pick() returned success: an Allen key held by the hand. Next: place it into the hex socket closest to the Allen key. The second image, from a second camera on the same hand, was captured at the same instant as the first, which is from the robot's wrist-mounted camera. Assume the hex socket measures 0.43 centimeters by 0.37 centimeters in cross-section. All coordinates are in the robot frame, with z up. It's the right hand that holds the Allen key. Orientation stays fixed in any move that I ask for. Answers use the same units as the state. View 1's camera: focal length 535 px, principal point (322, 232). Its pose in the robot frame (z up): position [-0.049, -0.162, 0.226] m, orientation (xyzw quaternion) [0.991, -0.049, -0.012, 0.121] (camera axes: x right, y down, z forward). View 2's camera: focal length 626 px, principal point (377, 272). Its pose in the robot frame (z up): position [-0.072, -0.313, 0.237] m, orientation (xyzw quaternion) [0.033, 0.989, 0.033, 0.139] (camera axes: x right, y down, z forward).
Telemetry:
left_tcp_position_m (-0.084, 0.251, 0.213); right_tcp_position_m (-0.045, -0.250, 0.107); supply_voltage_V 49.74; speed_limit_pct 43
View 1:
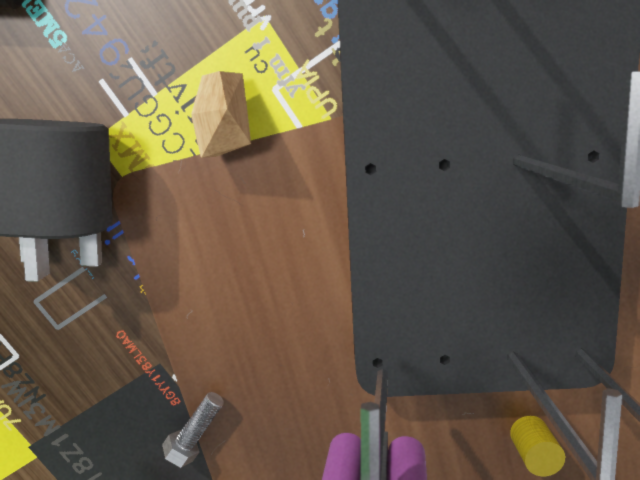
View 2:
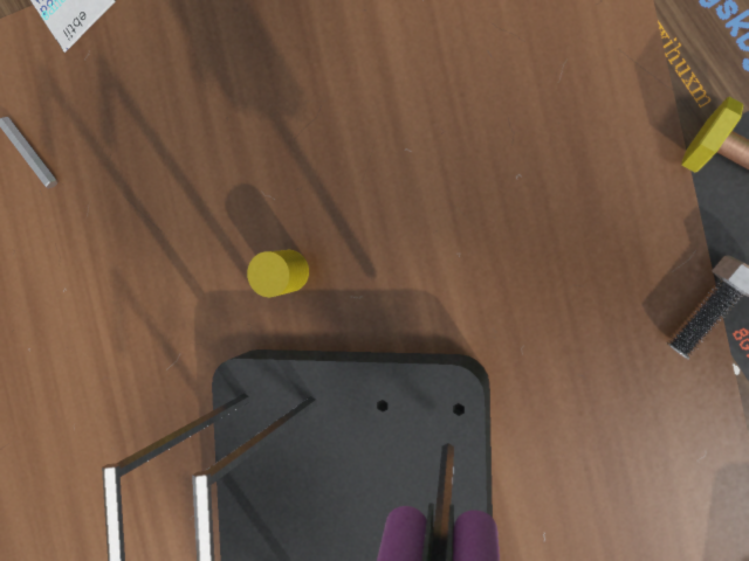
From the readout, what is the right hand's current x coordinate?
-0.045
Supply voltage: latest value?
49.74 V
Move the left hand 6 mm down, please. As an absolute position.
(-0.084, 0.251, 0.207)
